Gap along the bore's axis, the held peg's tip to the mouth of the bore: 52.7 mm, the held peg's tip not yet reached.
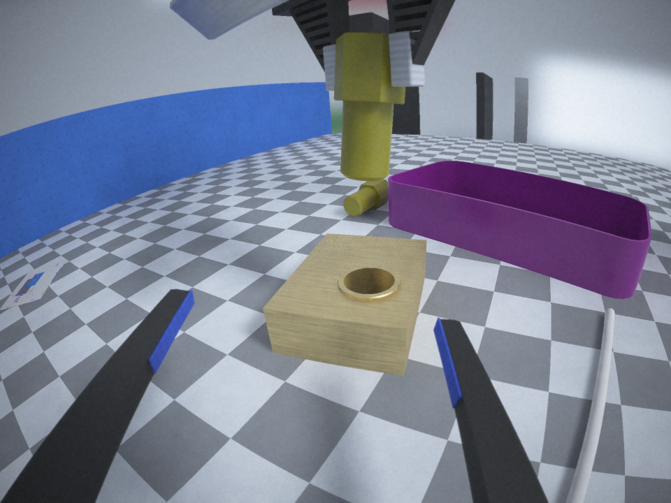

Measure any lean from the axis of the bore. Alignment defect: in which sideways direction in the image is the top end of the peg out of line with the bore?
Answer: Right
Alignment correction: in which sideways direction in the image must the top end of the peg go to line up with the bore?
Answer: Left
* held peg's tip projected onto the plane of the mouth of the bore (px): (368, 279)
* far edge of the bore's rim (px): (368, 267)
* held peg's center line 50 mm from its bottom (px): (370, 64)
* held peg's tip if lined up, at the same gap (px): (365, 177)
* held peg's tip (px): (364, 176)
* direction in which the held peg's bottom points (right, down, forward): [-0.03, 0.90, 0.42]
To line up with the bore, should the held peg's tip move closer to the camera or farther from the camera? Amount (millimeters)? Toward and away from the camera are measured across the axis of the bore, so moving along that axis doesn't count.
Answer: closer, 1 mm
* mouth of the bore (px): (369, 280)
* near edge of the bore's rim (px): (369, 294)
